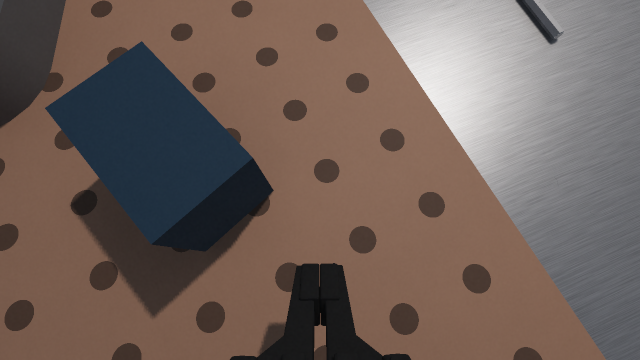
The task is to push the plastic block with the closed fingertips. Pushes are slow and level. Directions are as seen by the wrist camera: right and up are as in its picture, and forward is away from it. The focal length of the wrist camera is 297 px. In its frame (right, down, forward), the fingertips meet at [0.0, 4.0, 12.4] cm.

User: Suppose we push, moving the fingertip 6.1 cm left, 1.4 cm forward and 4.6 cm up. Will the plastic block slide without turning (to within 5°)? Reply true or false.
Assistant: true

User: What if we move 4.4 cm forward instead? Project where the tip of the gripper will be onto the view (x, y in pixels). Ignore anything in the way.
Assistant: [319, 251]

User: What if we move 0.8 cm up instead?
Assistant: [319, 257]
